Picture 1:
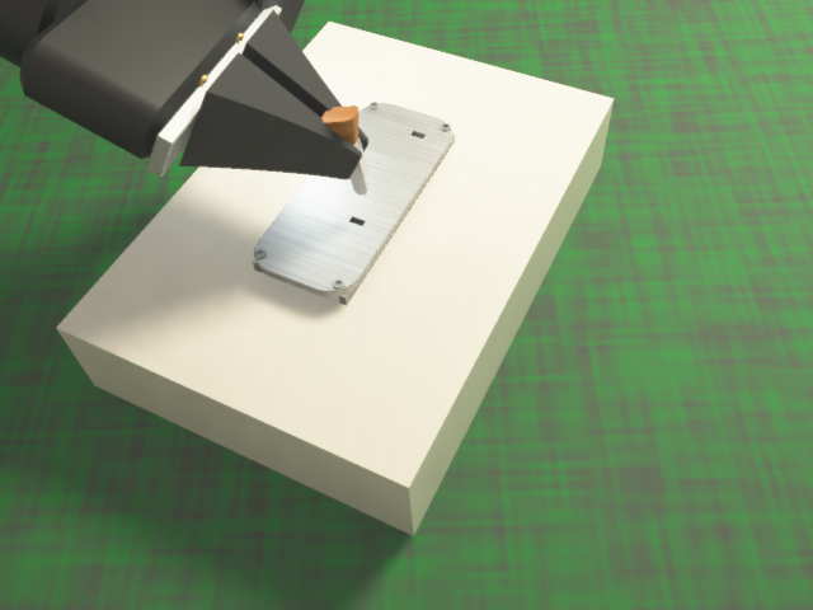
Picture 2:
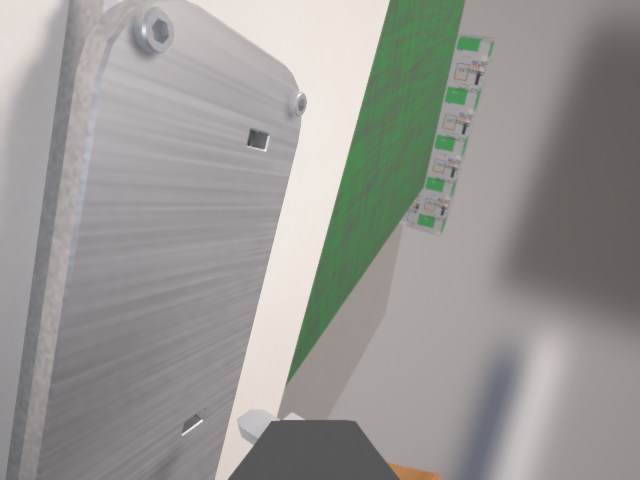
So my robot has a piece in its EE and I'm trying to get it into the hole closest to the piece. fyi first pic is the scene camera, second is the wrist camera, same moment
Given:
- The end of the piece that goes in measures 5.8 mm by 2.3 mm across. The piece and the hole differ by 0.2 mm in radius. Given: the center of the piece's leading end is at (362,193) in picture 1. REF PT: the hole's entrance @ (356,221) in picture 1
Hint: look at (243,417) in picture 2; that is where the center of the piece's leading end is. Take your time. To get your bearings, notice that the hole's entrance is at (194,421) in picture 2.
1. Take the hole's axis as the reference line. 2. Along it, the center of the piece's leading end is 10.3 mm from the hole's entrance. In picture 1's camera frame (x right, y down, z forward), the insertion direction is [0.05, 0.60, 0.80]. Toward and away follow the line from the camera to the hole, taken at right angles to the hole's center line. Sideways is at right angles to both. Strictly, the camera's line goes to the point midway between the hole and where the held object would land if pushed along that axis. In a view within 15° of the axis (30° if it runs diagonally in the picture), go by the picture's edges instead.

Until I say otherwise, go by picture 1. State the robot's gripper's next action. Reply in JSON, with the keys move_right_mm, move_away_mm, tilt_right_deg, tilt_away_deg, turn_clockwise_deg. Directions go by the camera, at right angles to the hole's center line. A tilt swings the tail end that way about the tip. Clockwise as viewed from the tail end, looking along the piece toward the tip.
{"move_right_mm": -3.8, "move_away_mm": -5.1, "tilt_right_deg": 8, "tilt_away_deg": -16, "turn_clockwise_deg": 14}

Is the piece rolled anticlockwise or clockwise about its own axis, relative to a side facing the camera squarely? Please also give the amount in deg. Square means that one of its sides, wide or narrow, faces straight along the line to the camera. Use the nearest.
Hard to tell from this view: somewhere between 46° clockwise and 16° clockwise. I'd look again from closer, or from another side.

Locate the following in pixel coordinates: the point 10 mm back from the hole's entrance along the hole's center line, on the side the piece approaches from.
(354,204)

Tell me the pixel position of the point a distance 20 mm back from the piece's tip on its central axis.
(350,151)

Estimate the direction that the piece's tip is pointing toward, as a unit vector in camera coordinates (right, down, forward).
[0.21, 0.77, 0.61]

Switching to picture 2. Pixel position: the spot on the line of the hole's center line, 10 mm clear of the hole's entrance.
(234,445)

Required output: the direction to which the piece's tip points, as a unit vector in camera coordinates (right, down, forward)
[-0.78, -0.17, 0.60]

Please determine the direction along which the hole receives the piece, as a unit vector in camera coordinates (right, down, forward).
[-0.88, -0.31, 0.35]

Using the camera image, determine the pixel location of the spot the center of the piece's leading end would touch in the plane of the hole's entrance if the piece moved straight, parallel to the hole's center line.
(201,393)

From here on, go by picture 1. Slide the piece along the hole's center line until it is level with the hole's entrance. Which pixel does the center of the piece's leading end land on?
(364,211)

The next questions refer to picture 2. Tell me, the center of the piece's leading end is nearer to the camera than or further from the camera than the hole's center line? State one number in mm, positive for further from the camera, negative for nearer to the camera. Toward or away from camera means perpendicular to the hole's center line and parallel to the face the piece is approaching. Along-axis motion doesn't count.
-3.8
